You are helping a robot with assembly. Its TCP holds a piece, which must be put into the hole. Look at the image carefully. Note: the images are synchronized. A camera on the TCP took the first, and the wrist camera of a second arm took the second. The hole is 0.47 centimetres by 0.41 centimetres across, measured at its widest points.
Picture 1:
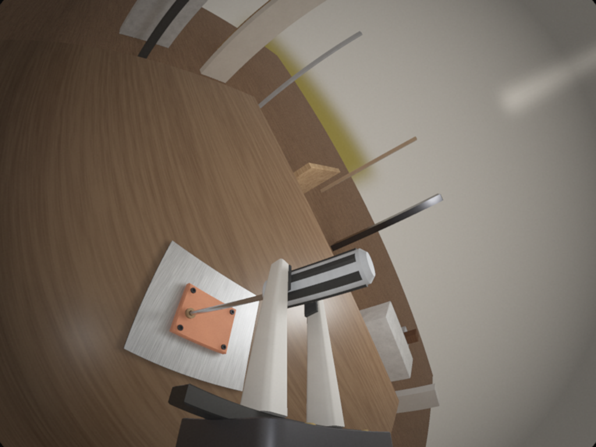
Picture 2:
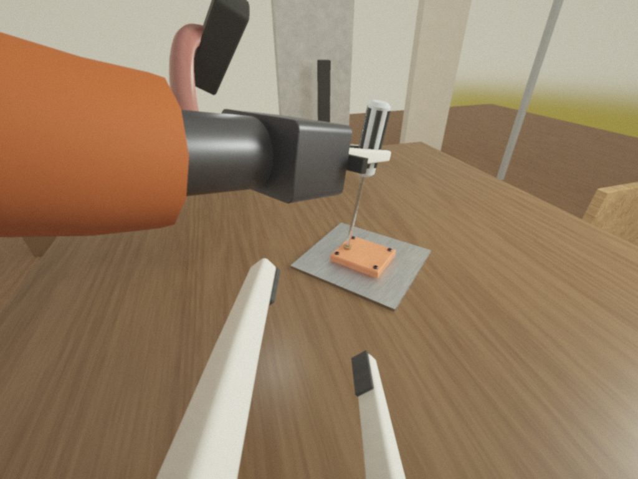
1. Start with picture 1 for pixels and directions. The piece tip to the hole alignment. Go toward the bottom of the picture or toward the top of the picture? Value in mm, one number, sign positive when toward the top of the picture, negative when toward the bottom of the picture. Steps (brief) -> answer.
Tip at x=191, y=313, hole at x=191, y=313
Gap along the axis ≈ 0.4 mm
Pushed straight in, it lands at x=191, y=313
Its miss has a component of 0.2 px toward the bottom of the picture
Scale that way ≈ 1.18 px/mm
Offset = 0.2 / 1.18 = 0.2 mm
=> +0.2
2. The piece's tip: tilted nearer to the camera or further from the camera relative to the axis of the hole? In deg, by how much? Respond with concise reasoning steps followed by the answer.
If it were straight, the piece would be seen about 27° from end-on
It's seen about 35° from end-on
Its back end leans 35 - 27 = 8° further from the camera, so its tip points nearer to the camera
=> Nearer, 8 degrees
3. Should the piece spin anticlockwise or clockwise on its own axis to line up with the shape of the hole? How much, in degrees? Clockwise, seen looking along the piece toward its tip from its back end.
Can't tell exactly from this view: probably between 29 degrees clockwise and 30 degrees anticlockwise. A closer look or another angle would help.
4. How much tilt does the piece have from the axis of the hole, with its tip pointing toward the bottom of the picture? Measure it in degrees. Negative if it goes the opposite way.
-2
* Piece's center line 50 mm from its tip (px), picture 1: x=231, y=304
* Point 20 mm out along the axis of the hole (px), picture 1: x=202, y=310
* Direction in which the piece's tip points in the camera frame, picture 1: [-0.85, 0.37, 0.38]
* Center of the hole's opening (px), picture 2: x=347, y=245
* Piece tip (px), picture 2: x=347, y=245
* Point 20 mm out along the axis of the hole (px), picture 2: x=348, y=230
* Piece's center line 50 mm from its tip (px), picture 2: x=356, y=205
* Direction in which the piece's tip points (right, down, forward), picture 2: [-0.13, 0.82, 0.56]
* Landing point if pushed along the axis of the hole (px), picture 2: x=347, y=245
